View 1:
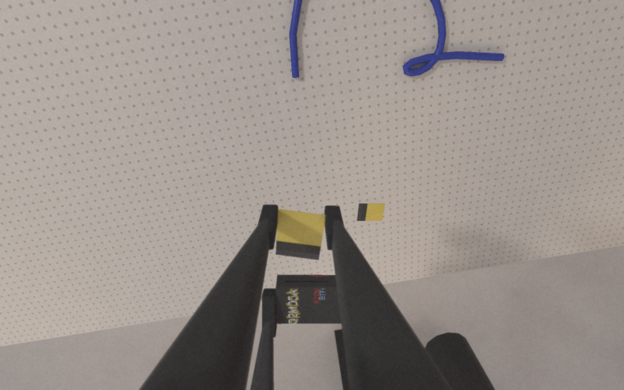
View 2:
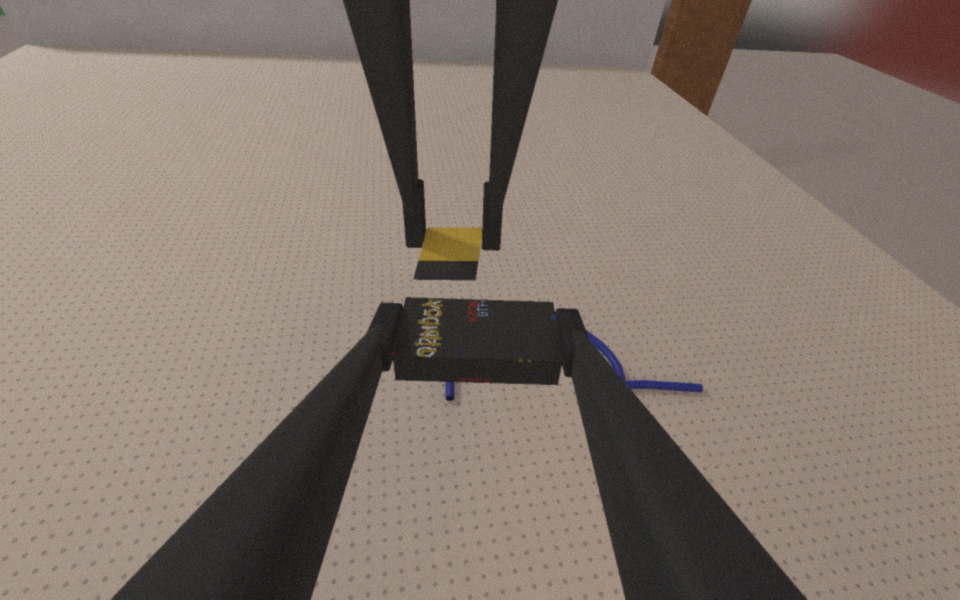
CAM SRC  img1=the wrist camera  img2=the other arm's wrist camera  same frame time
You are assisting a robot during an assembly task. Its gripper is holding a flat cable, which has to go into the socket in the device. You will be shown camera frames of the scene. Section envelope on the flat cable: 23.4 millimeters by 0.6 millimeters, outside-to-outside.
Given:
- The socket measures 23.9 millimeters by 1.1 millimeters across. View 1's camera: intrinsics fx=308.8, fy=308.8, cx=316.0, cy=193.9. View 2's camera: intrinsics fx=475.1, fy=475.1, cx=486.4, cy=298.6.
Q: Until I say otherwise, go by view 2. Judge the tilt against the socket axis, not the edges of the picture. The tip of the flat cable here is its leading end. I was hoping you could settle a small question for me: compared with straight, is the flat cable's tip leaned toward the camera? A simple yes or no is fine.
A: No
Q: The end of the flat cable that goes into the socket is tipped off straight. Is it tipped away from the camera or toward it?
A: away
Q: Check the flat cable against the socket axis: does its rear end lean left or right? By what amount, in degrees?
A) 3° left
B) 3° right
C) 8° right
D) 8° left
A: B
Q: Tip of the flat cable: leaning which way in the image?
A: Left
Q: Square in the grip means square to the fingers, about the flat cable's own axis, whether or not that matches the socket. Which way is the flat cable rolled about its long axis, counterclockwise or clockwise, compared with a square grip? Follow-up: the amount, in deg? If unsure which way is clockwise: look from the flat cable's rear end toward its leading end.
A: clockwise, 6°
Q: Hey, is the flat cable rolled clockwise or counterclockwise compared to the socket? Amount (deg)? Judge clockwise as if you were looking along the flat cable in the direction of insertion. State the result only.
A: clockwise, 5°
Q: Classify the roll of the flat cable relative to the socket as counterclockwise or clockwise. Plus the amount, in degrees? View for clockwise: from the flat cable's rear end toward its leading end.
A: clockwise, 5°
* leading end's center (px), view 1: x=297, y=256
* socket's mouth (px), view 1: x=307, y=281
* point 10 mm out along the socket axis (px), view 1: x=307, y=266
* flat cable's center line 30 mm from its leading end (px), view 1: x=302, y=212
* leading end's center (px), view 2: x=444, y=279
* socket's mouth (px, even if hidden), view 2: x=457, y=308
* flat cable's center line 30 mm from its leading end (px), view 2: x=454, y=228
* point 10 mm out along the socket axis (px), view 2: x=459, y=291
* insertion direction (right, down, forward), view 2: [-0.01, 0.62, -0.78]
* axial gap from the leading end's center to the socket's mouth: 16.6 mm
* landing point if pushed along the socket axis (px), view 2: x=440, y=308
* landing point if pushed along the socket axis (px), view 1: x=296, y=281
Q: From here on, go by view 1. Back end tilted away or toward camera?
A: toward
